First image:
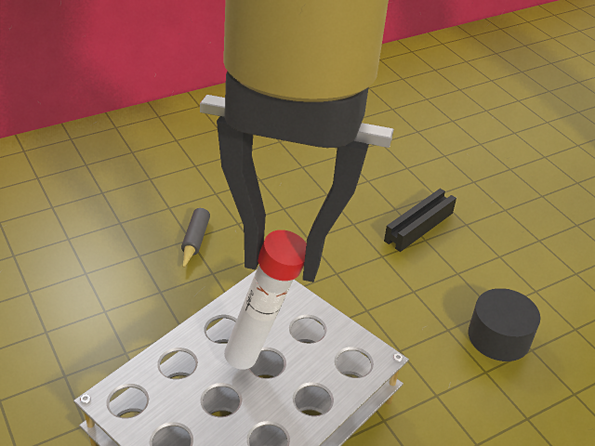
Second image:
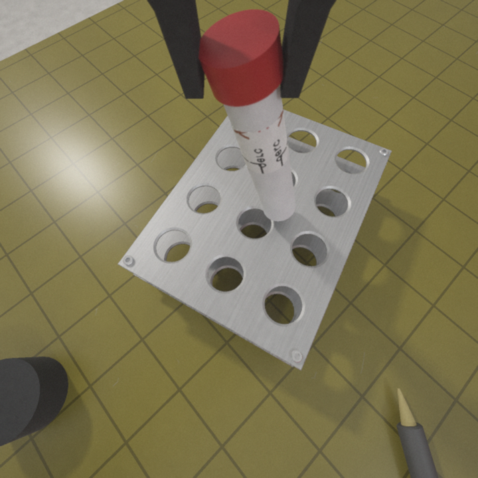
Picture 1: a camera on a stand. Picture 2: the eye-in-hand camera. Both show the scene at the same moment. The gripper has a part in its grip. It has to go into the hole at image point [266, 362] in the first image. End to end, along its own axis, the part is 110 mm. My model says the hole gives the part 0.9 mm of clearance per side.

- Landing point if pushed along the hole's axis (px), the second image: [277, 213]
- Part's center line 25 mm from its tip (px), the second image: [274, 187]
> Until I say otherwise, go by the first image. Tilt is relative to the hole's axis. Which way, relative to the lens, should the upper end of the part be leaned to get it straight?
Away from the lens
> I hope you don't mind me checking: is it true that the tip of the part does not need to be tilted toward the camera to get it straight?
No
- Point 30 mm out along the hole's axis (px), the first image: [267, 333]
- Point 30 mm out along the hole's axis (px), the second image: [257, 200]
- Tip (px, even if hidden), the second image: [279, 207]
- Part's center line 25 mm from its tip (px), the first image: [249, 334]
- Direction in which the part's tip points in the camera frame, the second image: [0.26, 0.37, 0.89]
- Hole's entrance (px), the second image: [254, 222]
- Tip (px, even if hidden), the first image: [240, 355]
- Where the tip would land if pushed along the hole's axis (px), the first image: [240, 365]
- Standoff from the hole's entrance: 9.7 mm
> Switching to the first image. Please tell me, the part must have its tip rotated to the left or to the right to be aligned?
To the right.
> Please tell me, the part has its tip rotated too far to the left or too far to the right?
Too far to the left.
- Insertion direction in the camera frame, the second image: [0.01, 0.38, 0.93]
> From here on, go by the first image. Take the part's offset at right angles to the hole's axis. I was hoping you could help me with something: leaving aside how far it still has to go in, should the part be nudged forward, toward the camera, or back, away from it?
back
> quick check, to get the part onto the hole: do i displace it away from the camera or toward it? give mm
away from the camera, 2.3 mm
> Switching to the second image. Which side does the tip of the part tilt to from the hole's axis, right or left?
Right
